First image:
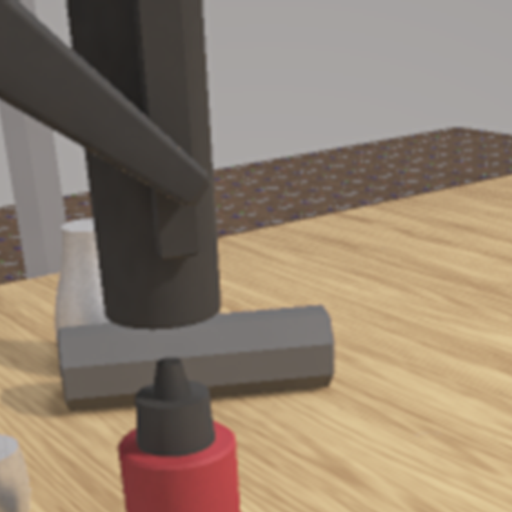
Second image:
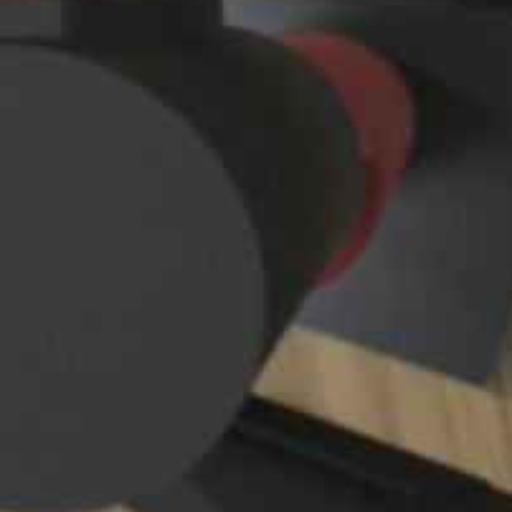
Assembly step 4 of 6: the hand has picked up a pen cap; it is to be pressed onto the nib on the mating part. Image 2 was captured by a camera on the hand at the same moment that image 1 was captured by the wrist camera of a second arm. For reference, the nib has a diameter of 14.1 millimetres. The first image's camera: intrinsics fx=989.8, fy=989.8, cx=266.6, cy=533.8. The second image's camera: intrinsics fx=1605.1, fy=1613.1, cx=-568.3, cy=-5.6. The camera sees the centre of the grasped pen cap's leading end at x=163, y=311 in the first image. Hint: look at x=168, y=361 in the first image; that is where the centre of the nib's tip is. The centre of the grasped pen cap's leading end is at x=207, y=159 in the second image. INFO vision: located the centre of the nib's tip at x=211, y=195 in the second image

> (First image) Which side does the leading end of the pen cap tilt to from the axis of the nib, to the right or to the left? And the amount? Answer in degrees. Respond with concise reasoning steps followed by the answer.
Leading end at x=163, y=311
30 mm back along its center line: x=144, y=108
If it were straight, that would be at x=143, y=108
The difference has a component of 1.3 px to the right
At about 6.95 px/mm, that's 1.3 / 6.95 = 0.2 mm
Its tail end leans asin(0.2 / 30) = 0° that way
=> 0°

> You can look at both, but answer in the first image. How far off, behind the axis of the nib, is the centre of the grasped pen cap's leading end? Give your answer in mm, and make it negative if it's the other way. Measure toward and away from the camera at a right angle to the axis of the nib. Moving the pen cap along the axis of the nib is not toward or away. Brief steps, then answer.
Leading end at x=163, y=311, nib at x=168, y=361
Gap along the axis ≈ 9.9 mm
Pushed straight on, it lands at x=169, y=369
Its miss has a component of 7.9 px toward the viewer
Scale that way ≈ 2.16 px/mm
Offset = 7.9 / 2.16 = 3.7 mm
=> -3.7
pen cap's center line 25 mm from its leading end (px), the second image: x=141, y=198
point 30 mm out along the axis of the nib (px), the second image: x=141, y=248
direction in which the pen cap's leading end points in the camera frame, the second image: [0.55, 0.00, 0.83]
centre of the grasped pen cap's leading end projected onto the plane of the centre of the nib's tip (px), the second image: x=225, y=148

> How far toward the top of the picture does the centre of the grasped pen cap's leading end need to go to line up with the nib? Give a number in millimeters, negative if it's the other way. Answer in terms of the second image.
-3.5
